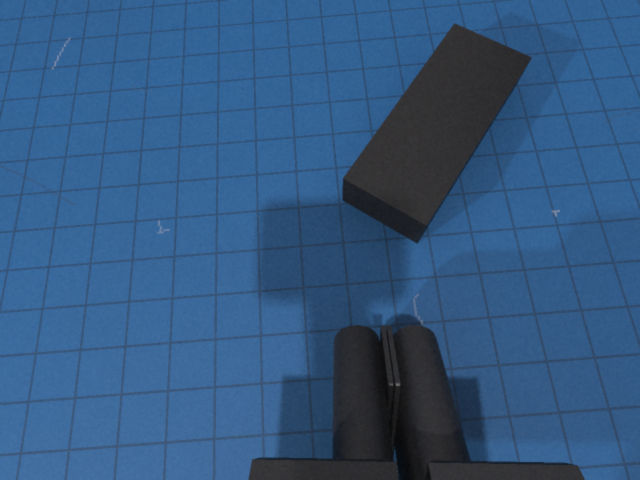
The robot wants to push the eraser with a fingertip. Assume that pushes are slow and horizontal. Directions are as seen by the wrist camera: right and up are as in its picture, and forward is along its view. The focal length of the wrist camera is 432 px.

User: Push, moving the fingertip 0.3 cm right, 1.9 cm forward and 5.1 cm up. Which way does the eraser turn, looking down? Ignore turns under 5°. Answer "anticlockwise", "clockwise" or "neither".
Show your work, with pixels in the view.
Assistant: The push goes from (383, 363) to (383, 152).
In the view, it goes mostly up.
The center of mass is at (436, 129). Projected to the push's height, it's at (438, 124).
The push's line passes left of the center of mass.
Pushing up, left of the center of mass, turns it clockwise.
Answer: clockwise
